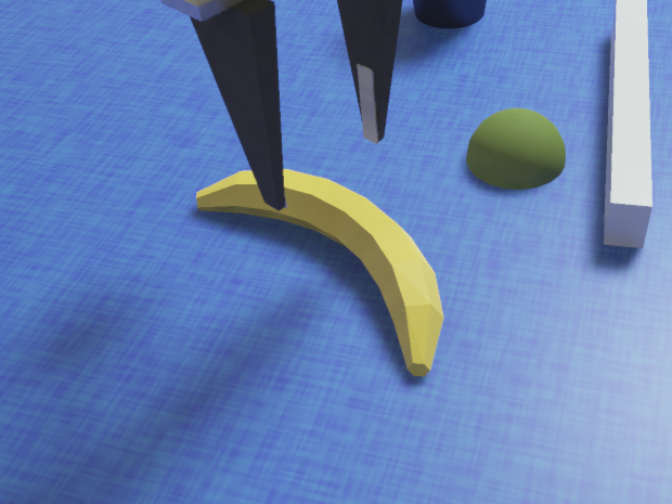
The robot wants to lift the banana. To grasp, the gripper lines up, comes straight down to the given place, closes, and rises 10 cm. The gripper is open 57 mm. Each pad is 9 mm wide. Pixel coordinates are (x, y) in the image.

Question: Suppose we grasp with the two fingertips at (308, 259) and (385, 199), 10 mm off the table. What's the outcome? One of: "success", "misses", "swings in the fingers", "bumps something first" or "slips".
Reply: success
